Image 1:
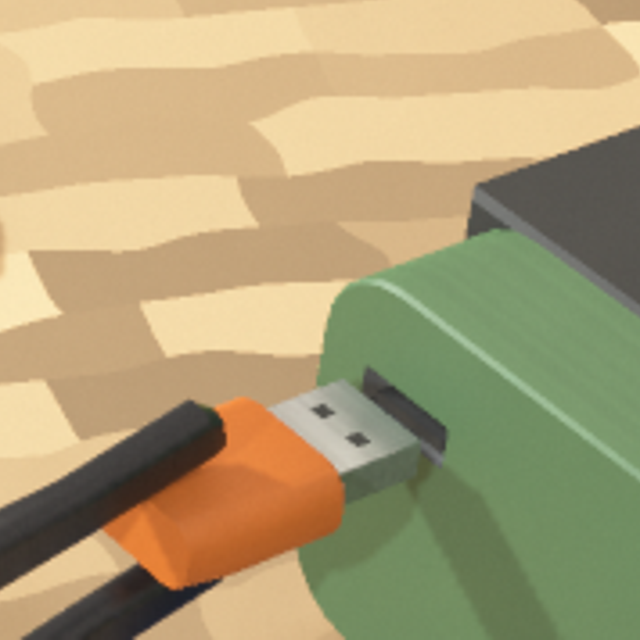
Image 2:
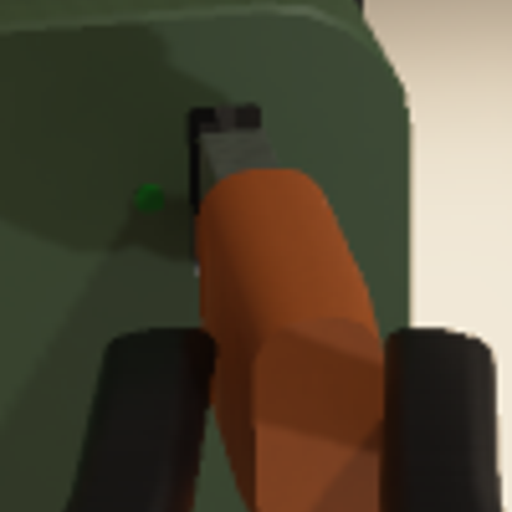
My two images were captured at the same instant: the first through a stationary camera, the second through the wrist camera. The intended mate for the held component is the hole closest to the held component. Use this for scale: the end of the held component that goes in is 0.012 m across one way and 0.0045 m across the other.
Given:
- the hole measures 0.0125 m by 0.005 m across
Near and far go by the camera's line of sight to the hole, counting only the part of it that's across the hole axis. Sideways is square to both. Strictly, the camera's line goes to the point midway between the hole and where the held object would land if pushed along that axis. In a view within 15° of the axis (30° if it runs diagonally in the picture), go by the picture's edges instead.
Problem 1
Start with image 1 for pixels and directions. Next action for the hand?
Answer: It's lined up and straight, so slide it straight in.
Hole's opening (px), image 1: (403, 416)
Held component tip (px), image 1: (380, 426)
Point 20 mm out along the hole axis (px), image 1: (251, 476)
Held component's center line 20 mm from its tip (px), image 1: (226, 488)
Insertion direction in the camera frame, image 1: [0.80, -0.18, 0.58]
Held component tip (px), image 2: (234, 212)
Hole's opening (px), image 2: (226, 190)
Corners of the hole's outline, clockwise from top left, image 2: (186, 108), (260, 102), (265, 269), (193, 276)
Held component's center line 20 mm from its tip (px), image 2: (285, 349)
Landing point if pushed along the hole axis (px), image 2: (226, 192)
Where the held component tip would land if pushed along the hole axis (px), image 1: (404, 417)

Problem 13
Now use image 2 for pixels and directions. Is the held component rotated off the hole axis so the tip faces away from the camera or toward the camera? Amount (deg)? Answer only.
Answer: 0 deg
